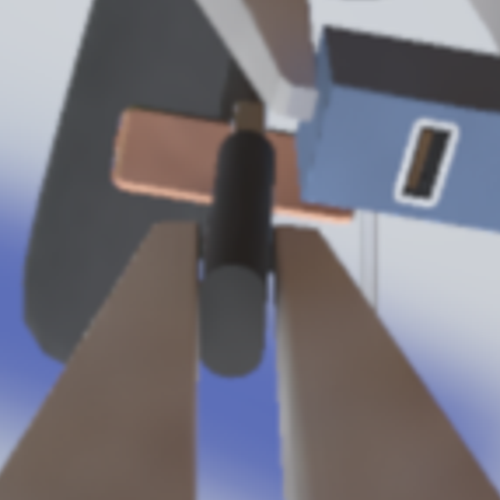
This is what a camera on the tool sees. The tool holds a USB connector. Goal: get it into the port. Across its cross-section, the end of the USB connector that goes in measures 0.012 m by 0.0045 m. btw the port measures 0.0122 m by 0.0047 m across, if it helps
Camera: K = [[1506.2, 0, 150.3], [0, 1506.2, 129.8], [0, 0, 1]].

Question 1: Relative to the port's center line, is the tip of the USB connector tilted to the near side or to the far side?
far side
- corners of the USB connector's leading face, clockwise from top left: [235, 100], [267, 102], [263, 178], [232, 176]
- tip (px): [249, 140]

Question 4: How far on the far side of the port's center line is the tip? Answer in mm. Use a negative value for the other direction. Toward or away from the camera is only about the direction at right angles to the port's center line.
-9.9
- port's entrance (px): [426, 163]
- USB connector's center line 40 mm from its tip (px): [235, 289]
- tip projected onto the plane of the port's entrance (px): [249, 128]

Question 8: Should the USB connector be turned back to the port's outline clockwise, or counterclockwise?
clockwise

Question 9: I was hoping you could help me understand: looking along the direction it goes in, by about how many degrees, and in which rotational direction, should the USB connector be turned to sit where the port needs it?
9° clockwise

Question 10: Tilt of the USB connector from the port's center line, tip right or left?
right
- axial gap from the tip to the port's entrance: 3.4 mm
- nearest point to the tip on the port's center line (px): [429, 175]
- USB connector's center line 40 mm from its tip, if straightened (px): [257, 306]
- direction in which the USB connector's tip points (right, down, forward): [0.10, -0.43, 0.90]
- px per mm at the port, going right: 7.0
